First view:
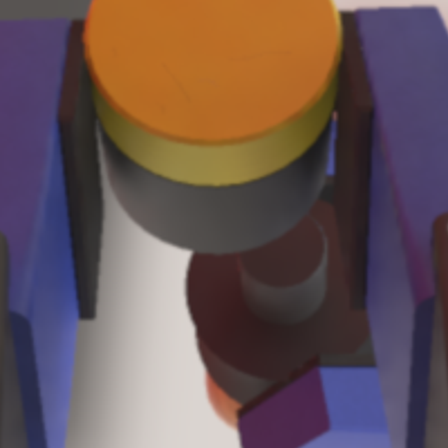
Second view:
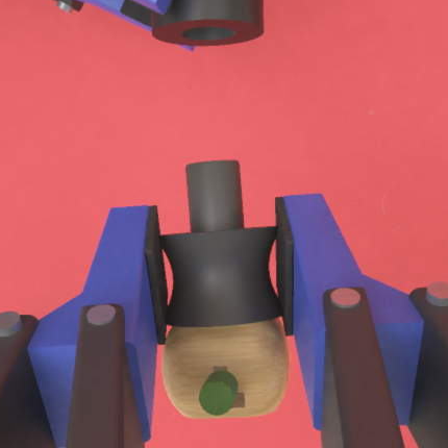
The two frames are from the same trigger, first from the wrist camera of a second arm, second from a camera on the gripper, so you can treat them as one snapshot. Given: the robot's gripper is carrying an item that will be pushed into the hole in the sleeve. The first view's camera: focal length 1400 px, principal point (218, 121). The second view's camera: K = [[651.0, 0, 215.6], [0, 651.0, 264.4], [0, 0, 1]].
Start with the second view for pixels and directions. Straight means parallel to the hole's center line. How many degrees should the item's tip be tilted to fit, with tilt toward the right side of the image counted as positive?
3°

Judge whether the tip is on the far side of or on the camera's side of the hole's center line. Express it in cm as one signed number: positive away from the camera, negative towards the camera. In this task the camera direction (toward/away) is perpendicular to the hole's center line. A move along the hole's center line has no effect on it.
-0.8

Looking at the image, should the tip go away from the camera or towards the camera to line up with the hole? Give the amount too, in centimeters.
Away, 0.8 cm

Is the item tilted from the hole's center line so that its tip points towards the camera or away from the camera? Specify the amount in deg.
Away, 3°

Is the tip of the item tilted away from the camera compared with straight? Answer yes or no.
yes
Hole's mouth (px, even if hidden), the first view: (216, 151)
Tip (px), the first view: (281, 246)
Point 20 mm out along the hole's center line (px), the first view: (219, 229)
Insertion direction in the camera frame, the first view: [-0.02, -0.50, -0.87]
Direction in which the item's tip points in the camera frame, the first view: [-0.06, -0.44, -0.90]
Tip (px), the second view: (212, 163)
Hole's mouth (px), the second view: (208, 33)
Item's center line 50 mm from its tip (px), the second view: (230, 393)
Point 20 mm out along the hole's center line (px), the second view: (210, 126)
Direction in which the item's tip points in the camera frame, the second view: [-0.08, -1.00, -0.06]
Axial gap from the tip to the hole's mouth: 2.8 cm
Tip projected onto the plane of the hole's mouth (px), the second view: (209, 24)
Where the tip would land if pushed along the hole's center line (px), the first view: (287, 138)

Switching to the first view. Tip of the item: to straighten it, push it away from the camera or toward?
Away

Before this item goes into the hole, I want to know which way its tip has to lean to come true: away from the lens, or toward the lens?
Away from the lens
